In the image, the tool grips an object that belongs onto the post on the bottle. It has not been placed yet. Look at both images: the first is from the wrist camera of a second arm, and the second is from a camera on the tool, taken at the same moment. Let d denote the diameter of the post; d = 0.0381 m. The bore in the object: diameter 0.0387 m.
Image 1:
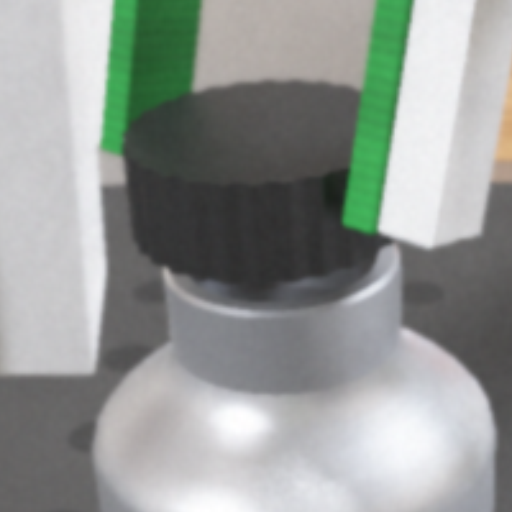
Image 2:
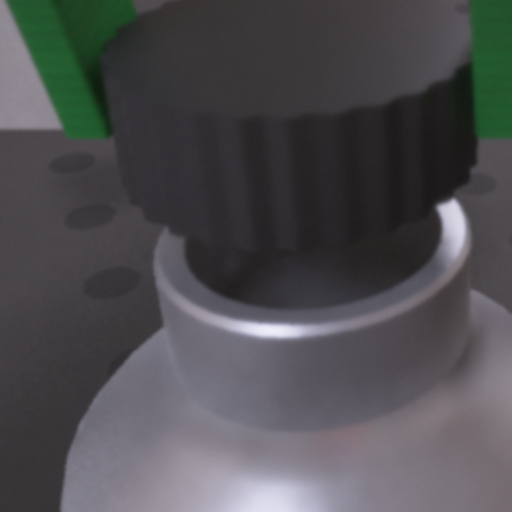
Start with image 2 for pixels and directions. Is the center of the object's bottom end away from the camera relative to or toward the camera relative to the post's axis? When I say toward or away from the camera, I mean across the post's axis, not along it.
away

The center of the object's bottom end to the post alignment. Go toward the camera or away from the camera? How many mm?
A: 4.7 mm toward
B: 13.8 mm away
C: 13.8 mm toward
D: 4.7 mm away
A

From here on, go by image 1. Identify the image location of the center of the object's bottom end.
(268, 221)

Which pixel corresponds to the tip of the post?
(280, 256)

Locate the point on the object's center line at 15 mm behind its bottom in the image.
(261, 131)

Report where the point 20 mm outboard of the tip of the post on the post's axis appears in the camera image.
(273, 140)

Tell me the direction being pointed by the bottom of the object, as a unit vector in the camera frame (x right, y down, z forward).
[0.07, 0.86, 0.51]

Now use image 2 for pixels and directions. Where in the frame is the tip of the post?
(317, 230)

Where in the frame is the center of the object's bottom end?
(307, 153)

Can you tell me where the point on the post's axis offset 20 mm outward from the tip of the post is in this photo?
(305, 83)

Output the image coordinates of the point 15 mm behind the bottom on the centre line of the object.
(297, 40)

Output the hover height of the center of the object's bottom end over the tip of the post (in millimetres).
8.4 mm

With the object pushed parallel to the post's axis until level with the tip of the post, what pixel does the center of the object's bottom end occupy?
(311, 210)

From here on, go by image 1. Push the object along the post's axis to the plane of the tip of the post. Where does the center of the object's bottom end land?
(271, 269)
